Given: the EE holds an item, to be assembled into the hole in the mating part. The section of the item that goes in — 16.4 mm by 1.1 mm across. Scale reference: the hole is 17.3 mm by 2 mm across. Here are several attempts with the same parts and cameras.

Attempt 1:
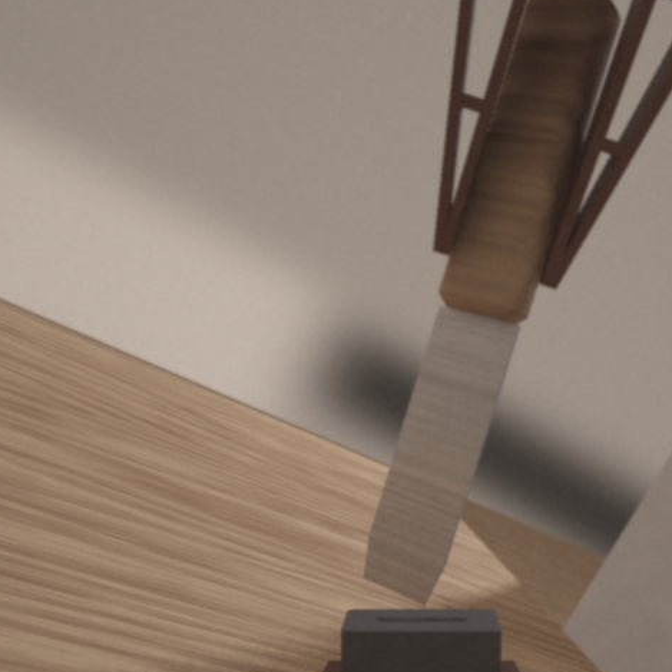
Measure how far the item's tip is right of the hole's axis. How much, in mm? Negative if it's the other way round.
-5.3

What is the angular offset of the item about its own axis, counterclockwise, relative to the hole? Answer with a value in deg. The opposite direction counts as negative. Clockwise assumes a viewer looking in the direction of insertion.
-27
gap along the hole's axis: 7.8 mm

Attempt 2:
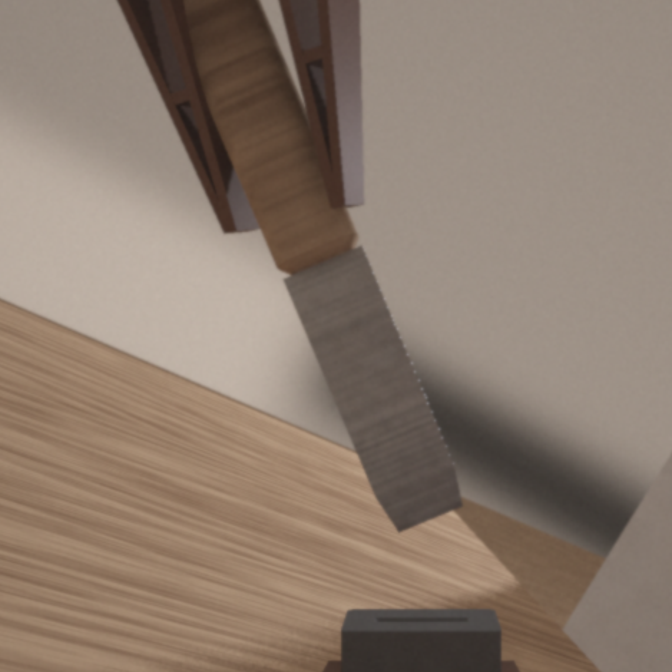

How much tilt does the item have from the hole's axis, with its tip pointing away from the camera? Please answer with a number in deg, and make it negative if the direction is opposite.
0

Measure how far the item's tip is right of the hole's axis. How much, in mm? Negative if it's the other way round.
1.9

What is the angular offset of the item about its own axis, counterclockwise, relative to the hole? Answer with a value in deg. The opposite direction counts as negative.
-1
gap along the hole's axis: 20.2 mm

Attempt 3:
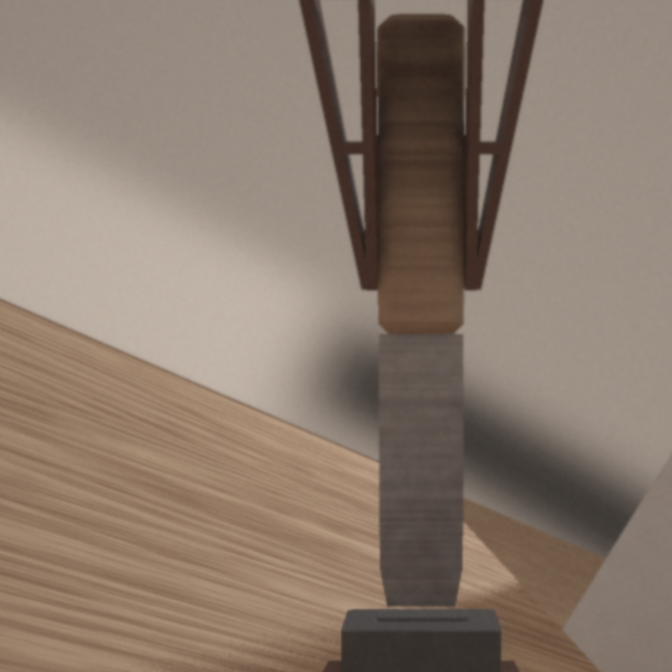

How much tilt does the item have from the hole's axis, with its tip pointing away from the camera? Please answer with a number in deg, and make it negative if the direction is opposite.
0

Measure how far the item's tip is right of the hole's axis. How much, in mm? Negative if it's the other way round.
0.0

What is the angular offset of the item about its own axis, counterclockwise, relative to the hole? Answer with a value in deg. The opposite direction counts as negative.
0
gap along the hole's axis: 2.6 mm
